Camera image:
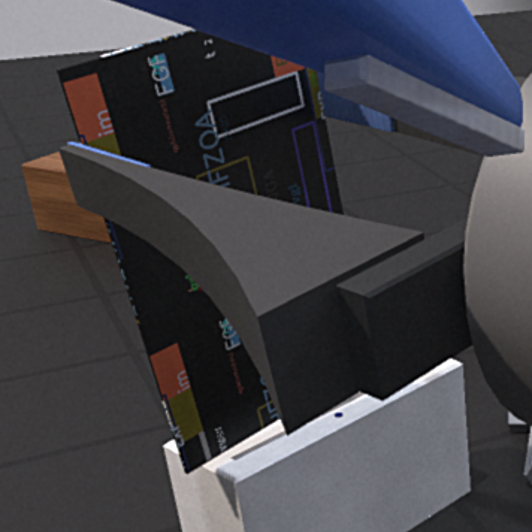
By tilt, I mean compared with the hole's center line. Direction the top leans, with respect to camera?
Toward the camera.
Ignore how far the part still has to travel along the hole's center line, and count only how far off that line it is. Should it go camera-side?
No.
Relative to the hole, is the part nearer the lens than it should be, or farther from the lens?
Nearer
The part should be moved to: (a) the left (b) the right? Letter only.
b
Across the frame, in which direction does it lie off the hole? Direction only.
left
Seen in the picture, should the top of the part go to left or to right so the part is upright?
right
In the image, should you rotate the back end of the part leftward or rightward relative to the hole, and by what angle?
Rightward, 4°
